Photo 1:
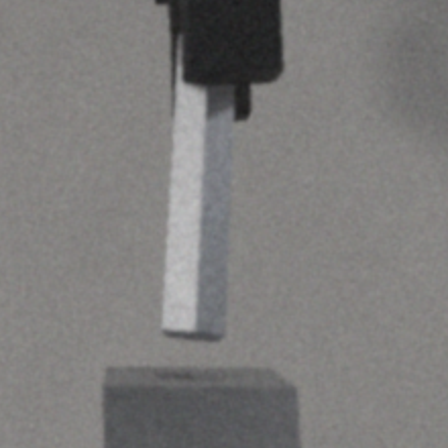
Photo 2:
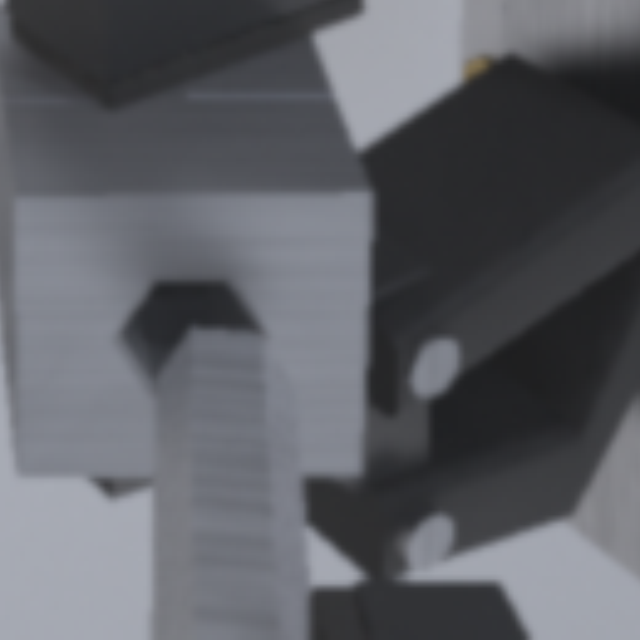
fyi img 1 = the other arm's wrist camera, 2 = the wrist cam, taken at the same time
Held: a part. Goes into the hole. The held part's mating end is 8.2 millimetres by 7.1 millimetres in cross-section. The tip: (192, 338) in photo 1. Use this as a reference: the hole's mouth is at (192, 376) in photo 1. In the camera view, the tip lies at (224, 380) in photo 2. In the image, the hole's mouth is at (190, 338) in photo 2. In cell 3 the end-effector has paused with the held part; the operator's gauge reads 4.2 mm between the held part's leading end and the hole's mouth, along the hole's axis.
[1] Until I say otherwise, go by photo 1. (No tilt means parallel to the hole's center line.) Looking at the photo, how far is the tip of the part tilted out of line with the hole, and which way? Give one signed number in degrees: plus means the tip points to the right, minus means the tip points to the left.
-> -5°
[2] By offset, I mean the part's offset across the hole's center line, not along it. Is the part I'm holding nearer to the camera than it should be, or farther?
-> It's nearer than it should be.
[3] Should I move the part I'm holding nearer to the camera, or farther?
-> I should move it farther.
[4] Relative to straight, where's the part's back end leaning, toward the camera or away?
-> It's leaning away from the camera.
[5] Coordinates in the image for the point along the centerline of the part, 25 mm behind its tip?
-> (202, 126)
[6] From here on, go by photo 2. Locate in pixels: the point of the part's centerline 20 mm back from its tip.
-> (231, 591)
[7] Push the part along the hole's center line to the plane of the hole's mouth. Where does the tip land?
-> (214, 337)
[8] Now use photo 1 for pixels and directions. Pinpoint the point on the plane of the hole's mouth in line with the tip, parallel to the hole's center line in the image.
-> (193, 377)
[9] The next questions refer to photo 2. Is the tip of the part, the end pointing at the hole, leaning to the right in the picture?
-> Yes
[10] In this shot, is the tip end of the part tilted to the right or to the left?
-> It's tilted to the right.
